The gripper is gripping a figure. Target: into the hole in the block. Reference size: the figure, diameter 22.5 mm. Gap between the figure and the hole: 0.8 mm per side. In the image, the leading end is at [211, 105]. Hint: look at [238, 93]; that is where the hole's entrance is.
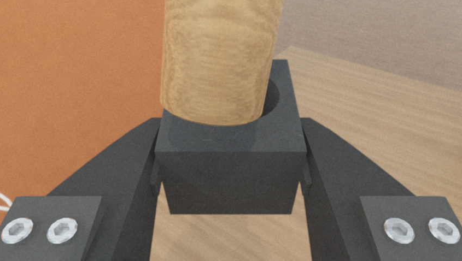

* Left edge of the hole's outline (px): [197, 93]
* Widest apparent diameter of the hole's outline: 82 px
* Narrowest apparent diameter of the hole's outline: 52 px
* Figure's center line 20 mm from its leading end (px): [223, 11]
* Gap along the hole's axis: 0.0136 m
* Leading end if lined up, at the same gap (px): [239, 53]
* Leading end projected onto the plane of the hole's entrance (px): [213, 146]
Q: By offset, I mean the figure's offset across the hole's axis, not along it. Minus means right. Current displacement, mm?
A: 6.8 mm
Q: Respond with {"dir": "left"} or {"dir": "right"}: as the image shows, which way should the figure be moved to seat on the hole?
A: {"dir": "right"}
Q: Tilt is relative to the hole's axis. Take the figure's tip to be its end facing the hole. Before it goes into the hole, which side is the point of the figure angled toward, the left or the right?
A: It's angled toward the left.
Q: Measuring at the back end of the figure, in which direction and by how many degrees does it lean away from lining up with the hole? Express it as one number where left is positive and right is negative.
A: -8°
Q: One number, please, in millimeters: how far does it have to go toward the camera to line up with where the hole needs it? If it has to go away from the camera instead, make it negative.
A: -21.0 mm
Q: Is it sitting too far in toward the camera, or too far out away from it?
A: Too far in toward the camera
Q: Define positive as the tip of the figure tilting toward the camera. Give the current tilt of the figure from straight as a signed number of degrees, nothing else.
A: 20
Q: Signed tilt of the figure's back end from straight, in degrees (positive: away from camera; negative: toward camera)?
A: +20°
